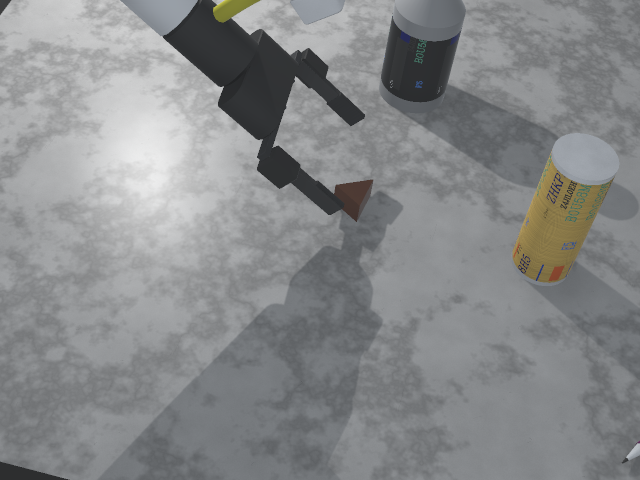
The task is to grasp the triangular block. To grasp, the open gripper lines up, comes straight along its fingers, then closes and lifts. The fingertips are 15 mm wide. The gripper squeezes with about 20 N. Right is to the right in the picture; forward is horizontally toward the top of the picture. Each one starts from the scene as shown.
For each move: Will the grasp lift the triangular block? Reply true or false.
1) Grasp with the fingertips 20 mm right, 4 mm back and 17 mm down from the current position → false
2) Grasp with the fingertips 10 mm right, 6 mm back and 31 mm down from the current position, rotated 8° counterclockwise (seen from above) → false
